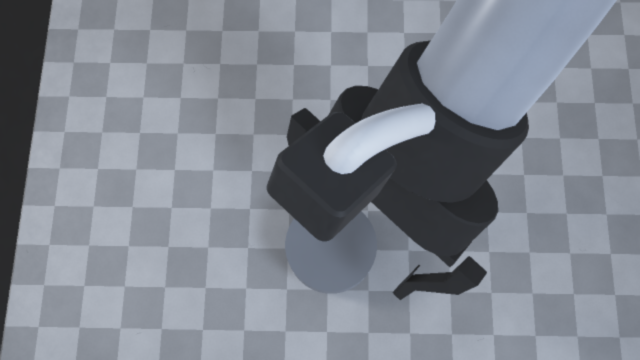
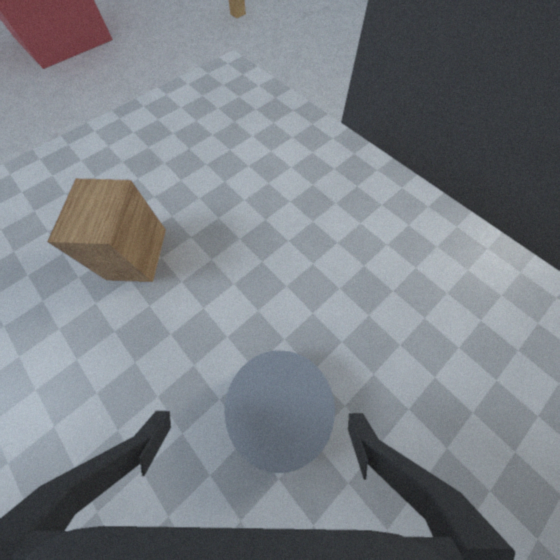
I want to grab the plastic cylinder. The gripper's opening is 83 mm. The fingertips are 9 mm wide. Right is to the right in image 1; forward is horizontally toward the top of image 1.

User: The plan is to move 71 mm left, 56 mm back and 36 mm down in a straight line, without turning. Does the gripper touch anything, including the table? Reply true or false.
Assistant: false
